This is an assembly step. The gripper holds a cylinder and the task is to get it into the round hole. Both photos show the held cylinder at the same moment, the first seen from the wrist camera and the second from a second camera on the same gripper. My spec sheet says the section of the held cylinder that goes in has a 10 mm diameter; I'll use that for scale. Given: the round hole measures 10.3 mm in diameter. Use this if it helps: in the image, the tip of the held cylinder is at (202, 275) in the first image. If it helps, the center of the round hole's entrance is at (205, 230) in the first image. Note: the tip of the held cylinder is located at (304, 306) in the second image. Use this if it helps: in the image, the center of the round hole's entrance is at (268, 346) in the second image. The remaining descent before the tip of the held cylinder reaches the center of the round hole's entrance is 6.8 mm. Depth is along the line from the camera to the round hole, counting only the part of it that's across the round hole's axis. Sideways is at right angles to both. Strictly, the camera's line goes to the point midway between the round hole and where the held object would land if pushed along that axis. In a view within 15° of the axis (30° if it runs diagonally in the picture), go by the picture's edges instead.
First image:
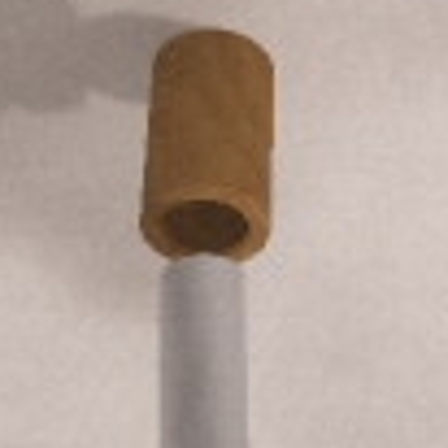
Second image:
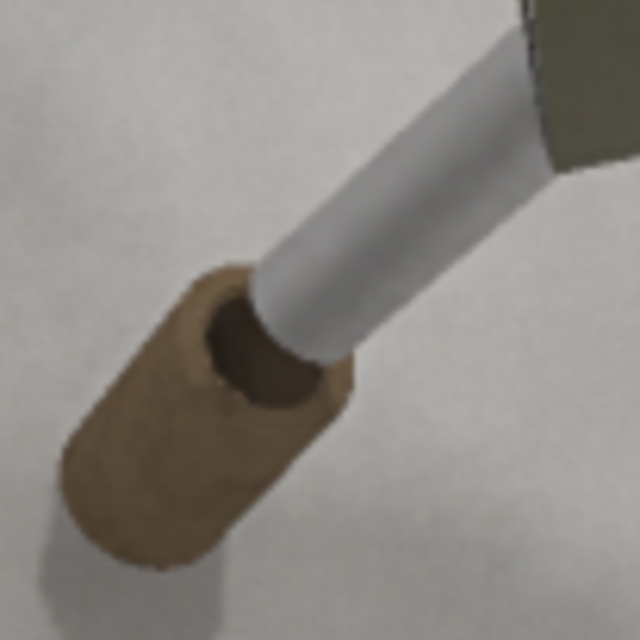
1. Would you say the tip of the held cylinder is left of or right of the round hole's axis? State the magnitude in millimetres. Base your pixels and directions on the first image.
0.0 mm
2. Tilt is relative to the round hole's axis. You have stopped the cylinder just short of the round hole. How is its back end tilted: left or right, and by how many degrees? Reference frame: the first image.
Right, 3°
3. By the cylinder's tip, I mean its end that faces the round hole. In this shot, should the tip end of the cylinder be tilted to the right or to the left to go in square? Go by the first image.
It should be tilted to the right.
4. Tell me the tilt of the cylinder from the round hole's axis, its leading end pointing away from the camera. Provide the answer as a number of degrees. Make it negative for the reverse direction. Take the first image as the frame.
-9
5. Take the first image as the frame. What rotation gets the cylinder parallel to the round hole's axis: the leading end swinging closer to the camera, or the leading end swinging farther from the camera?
farther
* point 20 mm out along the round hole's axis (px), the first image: (197, 368)
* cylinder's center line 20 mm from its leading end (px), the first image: (204, 432)
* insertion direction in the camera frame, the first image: [-0.03, -0.80, 0.60]
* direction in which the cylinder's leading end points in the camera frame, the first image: [-0.06, -0.89, 0.46]
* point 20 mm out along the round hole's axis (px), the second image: (378, 220)
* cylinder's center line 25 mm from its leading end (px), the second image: (499, 136)
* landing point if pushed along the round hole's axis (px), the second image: (269, 347)
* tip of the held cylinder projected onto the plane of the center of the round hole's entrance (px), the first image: (204, 230)
